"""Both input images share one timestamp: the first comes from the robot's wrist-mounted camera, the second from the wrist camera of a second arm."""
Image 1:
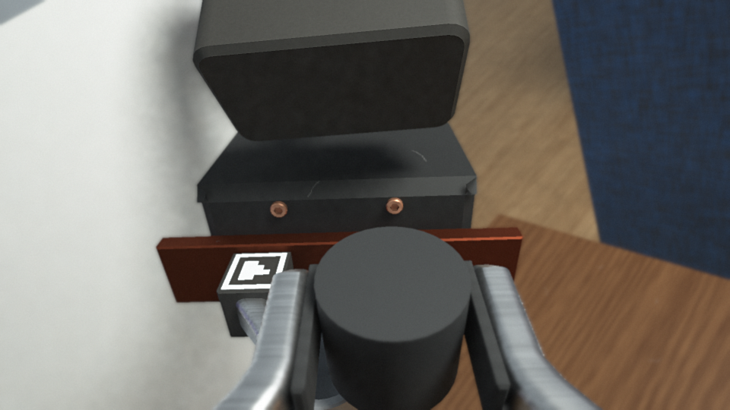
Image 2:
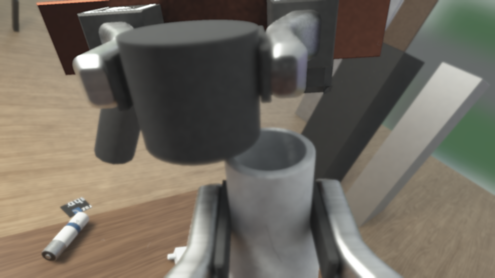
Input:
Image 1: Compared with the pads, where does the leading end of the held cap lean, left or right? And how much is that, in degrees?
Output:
Right, 1°
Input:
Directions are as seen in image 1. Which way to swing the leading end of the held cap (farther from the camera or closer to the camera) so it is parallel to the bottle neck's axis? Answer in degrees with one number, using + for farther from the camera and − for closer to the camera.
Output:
0
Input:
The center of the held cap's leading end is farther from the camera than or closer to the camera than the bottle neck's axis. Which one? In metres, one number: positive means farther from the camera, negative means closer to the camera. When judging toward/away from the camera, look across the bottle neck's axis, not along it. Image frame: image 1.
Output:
-0.0027
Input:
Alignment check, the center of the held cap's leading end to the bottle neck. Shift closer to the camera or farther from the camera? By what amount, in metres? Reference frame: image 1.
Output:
Farther, 0.0027 m
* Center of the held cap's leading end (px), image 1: [392, 354]
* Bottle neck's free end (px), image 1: [321, 359]
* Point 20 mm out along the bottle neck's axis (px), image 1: [309, 286]
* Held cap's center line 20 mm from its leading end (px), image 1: [391, 276]
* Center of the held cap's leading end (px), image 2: [204, 133]
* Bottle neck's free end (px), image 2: [268, 148]
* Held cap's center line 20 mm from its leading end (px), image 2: [189, 31]
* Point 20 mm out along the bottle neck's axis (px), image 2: [267, 50]
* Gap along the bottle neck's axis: 0.0035 m
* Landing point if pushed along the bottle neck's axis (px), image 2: [206, 147]
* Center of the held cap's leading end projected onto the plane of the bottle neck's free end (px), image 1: [391, 365]
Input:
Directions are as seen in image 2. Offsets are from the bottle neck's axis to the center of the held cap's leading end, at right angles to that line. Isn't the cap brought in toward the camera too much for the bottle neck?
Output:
No
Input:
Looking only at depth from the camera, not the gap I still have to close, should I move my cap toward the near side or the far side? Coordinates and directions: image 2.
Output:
Toward the near side.
